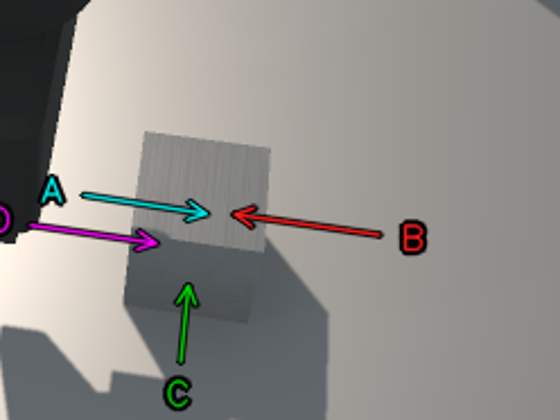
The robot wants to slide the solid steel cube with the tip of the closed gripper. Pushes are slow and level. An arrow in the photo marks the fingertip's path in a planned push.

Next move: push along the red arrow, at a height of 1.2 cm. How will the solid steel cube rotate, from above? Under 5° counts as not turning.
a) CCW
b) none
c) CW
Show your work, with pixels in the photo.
The push goes from [379, 234] to [235, 214].
In the photo, it goes mostly left.
The center of mass is at [196, 227]. Projected to the push's height, it's at [192, 245].
The push's line passes above the center of mass.
Pushing left, above the center of mass, turns it counterclockwise.
Answer: a
